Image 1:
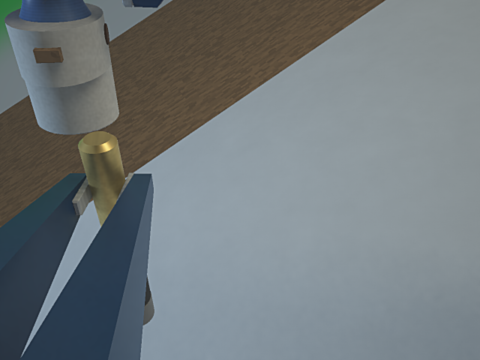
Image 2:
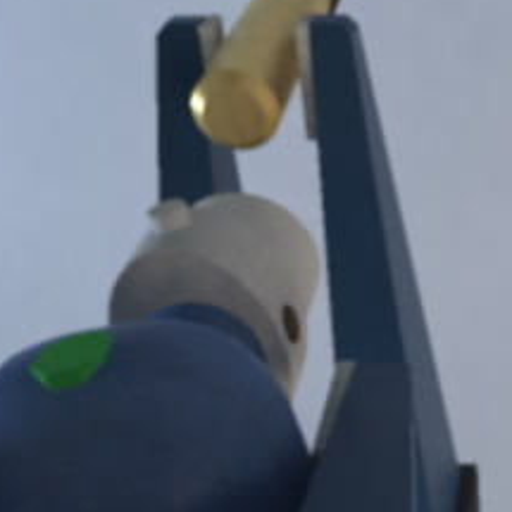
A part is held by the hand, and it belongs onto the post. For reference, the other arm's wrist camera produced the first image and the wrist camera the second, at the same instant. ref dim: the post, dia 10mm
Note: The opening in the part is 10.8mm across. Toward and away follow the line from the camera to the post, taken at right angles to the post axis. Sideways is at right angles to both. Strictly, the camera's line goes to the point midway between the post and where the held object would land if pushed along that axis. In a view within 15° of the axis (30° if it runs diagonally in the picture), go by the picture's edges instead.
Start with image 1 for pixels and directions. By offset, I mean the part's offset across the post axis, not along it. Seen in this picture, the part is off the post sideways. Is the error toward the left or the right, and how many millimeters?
Toward the left, 2.5 mm

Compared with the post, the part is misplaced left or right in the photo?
Left

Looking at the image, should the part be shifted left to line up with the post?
No

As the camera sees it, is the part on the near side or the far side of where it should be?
the near side

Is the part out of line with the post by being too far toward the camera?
Yes

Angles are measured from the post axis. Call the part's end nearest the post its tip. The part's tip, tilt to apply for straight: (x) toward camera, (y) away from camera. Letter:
y

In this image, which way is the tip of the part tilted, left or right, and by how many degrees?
Left, 2 degrees

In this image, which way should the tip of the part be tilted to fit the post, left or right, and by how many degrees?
Right, 2 degrees

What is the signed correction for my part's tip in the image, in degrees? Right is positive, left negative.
2°
